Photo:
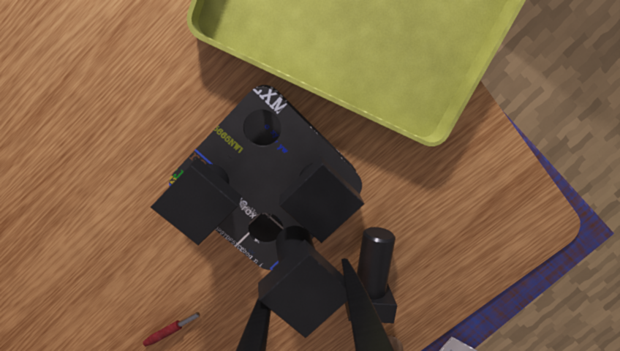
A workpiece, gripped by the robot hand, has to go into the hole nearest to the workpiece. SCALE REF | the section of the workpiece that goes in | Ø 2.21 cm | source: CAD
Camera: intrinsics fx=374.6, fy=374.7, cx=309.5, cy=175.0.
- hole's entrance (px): (265, 228)
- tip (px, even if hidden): (293, 241)
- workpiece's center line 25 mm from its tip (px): (298, 261)
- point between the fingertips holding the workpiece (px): (307, 270)
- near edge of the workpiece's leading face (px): (294, 227)
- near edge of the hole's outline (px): (266, 212)
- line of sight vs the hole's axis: 26 deg
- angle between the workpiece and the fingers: 9 deg
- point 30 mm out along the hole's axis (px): (262, 251)
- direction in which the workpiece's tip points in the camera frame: [-0.15, -0.27, 0.95]
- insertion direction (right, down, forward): [-0.05, -0.30, 0.95]
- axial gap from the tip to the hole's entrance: 0.014 m
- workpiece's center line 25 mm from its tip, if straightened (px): (293, 262)
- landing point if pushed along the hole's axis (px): (293, 231)

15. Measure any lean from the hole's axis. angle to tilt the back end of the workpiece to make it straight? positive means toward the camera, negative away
-2°

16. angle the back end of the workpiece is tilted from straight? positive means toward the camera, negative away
+2°

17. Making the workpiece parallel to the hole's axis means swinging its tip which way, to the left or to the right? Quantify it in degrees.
right, 6 deg

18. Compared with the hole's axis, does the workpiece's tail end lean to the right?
yes

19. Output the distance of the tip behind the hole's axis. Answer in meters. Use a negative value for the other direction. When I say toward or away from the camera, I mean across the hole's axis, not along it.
0.001
